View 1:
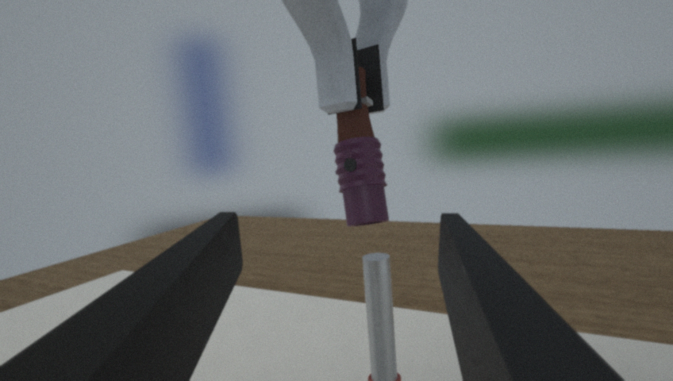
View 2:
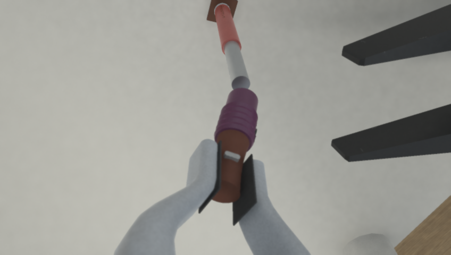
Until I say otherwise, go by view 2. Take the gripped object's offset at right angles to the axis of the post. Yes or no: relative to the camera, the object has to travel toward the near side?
Yes
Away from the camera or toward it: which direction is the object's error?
Away from the camera.
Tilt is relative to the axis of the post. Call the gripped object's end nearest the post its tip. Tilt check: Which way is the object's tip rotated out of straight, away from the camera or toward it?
The tip is rotated 2° toward the camera.
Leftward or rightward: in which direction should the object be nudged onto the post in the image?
Rightward
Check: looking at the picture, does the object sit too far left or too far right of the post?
Too far left
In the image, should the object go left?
No
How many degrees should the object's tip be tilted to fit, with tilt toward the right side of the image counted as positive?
-16°
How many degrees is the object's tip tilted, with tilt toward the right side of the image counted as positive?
16°
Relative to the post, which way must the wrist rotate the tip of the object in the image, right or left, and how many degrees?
Left, 16 degrees
